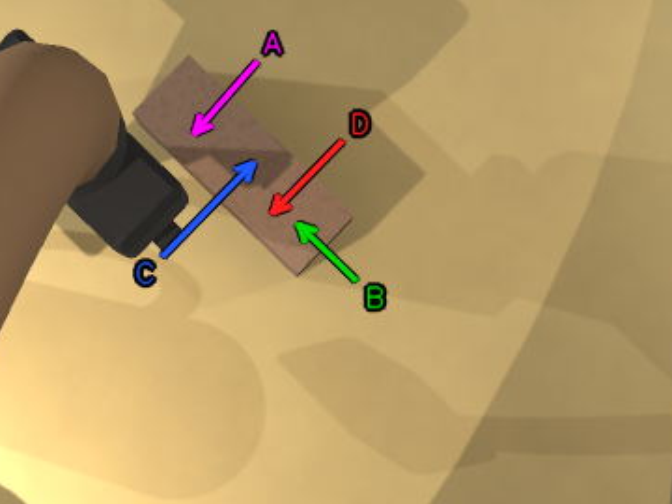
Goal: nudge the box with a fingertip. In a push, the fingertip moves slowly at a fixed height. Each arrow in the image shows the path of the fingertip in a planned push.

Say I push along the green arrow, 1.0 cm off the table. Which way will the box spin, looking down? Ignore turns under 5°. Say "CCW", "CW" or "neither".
neither
